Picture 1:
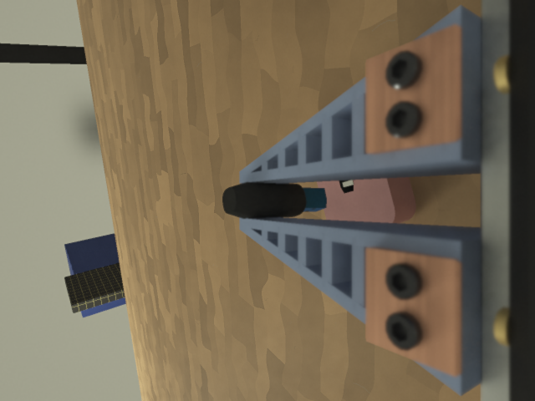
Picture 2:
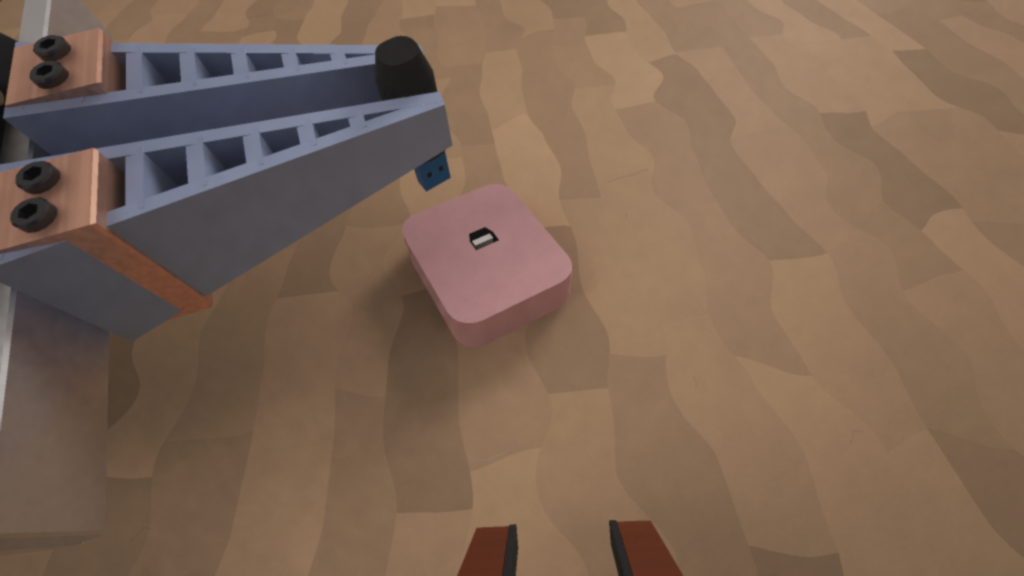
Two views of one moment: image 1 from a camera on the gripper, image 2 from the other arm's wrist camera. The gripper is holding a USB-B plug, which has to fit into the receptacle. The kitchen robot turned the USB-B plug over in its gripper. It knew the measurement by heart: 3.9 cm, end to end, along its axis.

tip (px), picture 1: (319, 200)
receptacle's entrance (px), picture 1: (346, 183)
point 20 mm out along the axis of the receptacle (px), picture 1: (312, 191)
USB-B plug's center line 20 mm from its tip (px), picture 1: (277, 200)
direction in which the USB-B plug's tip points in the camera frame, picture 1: [0.81, 0.00, 0.58]
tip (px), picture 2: (431, 176)
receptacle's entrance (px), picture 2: (482, 237)
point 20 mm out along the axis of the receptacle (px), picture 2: (475, 190)
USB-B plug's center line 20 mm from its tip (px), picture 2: (416, 122)
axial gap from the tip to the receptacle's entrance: 27 mm
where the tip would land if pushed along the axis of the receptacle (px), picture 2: (446, 241)
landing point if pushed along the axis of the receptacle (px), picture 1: (367, 188)
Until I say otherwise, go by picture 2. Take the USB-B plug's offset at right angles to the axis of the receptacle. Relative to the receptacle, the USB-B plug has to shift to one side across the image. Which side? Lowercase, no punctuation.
right
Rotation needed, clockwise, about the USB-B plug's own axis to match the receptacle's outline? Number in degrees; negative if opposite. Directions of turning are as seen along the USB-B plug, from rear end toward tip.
+6.4
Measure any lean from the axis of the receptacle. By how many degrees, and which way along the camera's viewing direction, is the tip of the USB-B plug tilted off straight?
10.8° away from the camera
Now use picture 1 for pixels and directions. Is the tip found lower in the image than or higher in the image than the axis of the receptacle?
lower
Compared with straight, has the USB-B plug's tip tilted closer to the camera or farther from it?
Farther from the camera.
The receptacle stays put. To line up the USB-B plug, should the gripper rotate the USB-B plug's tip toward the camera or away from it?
Rotate the tip 4.2° toward the camera.
